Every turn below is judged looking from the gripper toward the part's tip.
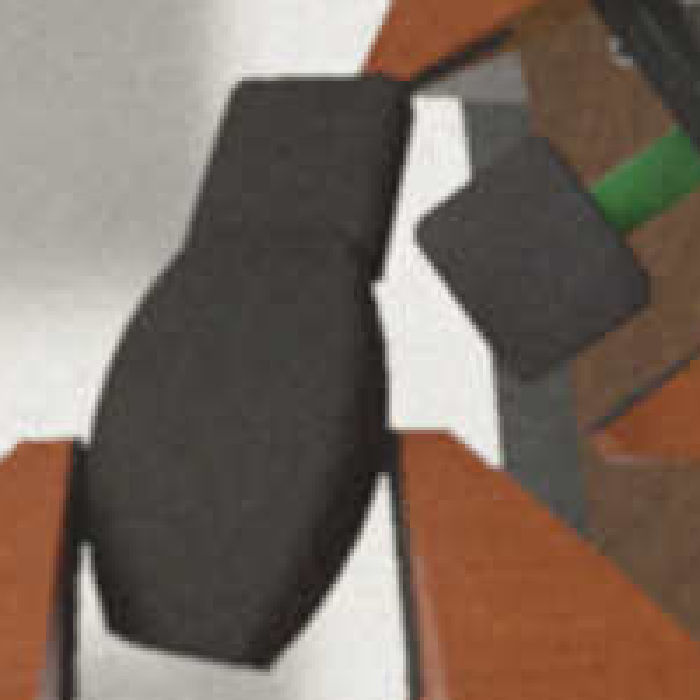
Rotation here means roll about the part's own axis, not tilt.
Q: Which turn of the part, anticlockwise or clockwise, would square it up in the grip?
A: clockwise
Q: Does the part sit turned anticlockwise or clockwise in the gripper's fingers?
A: anticlockwise
